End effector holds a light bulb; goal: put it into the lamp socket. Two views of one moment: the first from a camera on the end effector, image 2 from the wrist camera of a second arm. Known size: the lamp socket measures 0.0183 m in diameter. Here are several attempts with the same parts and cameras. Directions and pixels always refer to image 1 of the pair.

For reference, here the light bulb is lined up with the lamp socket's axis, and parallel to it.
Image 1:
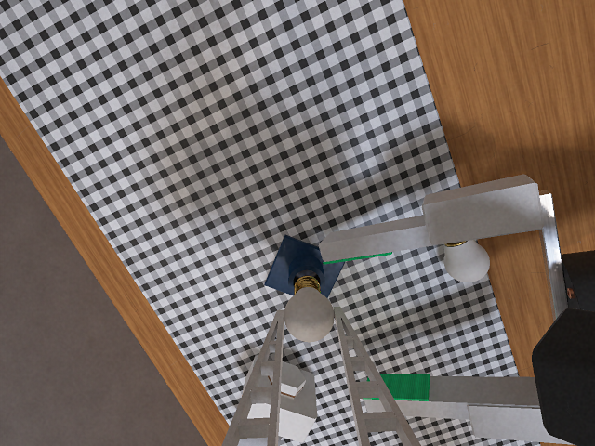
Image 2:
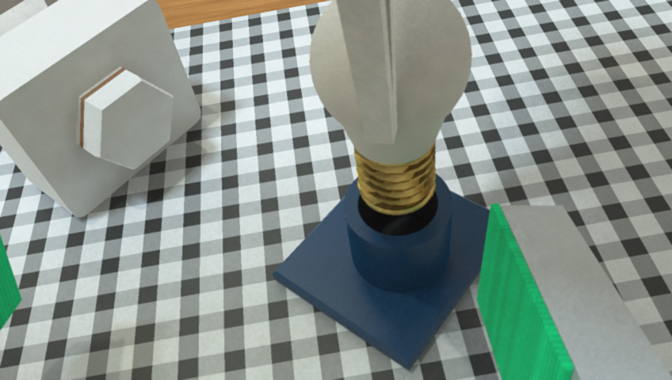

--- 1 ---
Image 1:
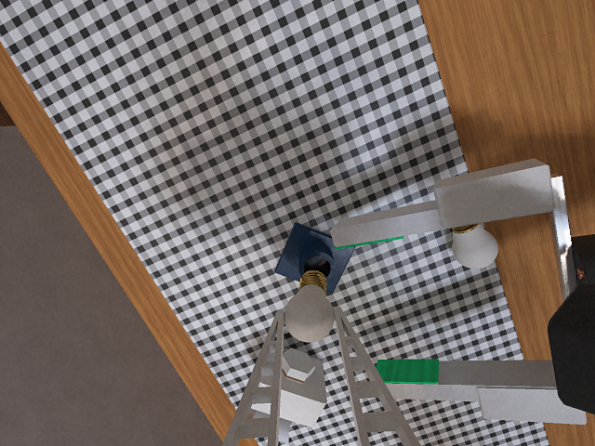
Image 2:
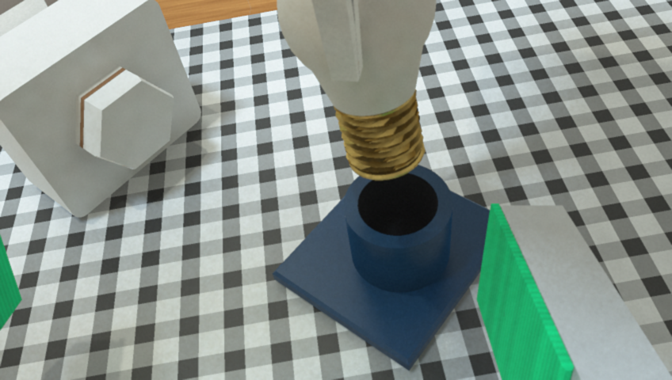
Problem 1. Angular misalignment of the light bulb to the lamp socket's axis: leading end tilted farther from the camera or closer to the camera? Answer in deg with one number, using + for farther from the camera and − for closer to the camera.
-7.0
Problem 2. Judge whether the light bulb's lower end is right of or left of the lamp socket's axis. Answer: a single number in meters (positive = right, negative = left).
-0.0032
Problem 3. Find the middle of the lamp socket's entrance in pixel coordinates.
(317, 268)

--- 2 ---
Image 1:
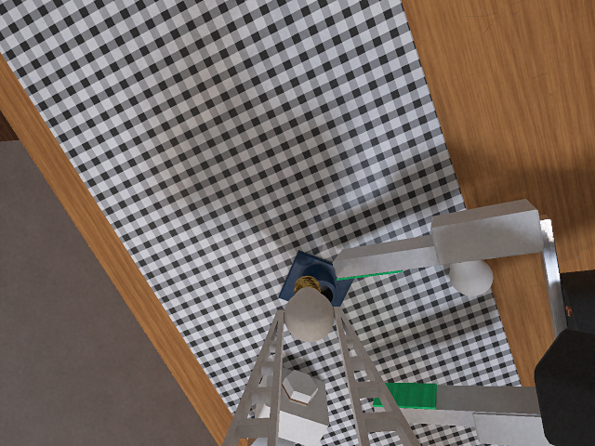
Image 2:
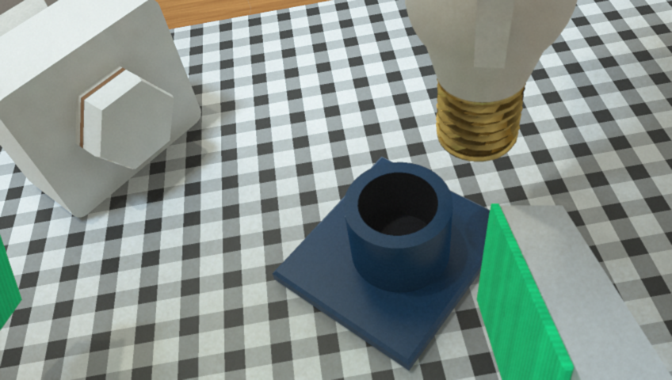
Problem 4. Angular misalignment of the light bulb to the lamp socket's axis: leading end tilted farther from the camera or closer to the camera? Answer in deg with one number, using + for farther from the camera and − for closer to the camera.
-0.3
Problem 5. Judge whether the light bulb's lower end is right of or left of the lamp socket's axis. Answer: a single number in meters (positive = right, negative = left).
-0.0080
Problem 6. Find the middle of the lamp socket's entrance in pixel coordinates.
(319, 296)

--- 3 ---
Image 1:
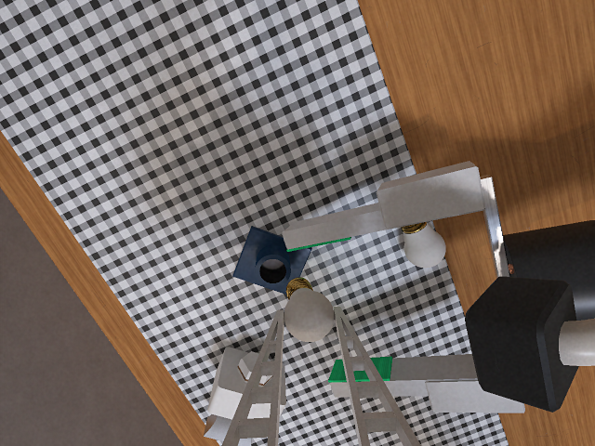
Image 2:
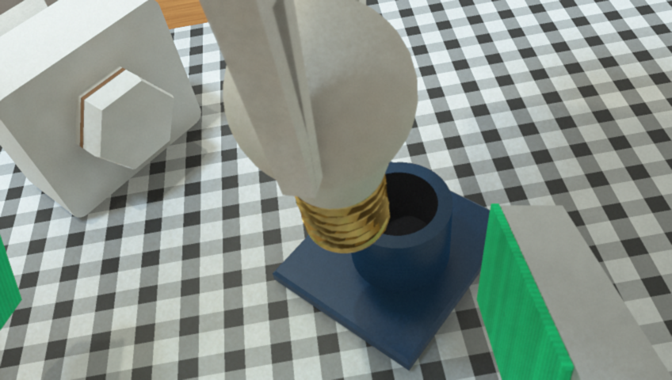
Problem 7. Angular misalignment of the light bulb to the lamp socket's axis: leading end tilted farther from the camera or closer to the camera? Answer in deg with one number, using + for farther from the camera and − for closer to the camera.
0.9
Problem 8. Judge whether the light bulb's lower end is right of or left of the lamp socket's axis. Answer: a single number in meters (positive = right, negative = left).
0.0162
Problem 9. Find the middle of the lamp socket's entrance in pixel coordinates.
(272, 271)

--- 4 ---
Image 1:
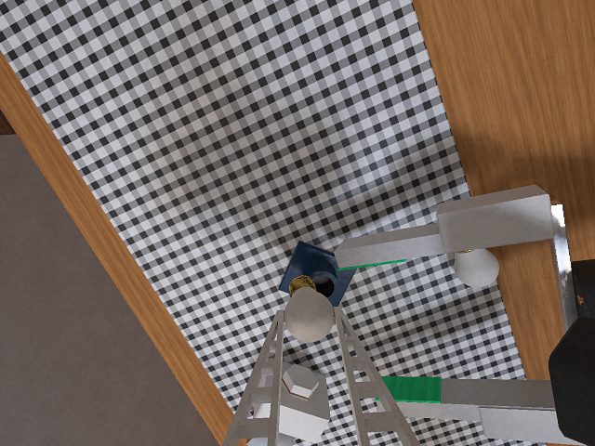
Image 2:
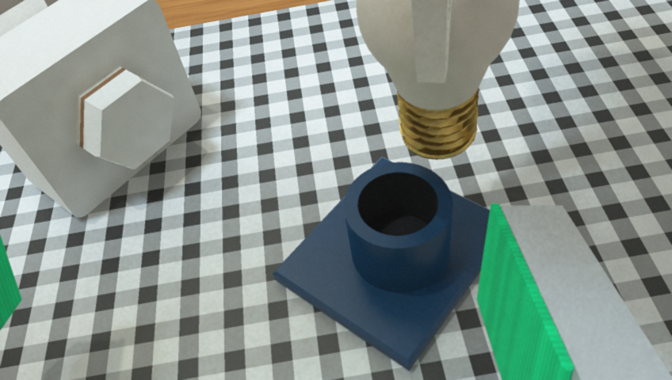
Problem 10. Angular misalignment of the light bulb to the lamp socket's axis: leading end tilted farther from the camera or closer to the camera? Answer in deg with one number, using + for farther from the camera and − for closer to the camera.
-1.2
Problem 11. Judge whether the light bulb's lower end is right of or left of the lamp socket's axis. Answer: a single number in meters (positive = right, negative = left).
-0.0125
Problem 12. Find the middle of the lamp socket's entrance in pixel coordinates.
(320, 287)

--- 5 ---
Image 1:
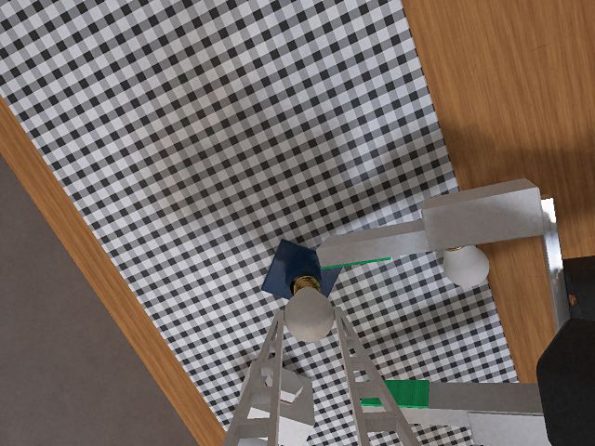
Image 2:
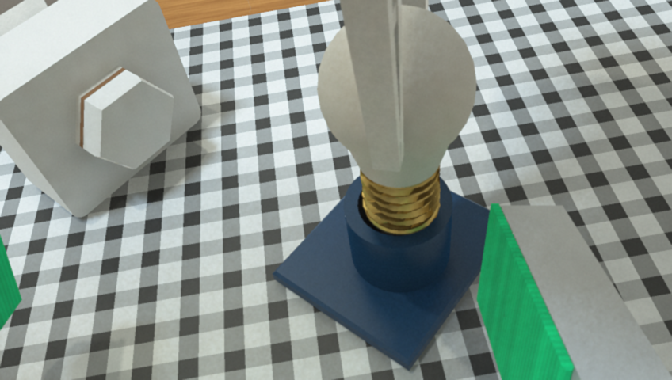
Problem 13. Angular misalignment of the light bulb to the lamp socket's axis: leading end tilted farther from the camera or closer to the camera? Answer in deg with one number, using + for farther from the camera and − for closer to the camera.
0.0
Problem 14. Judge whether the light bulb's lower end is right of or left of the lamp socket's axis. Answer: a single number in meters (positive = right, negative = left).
0.0018
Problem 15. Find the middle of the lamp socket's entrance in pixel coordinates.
(303, 287)
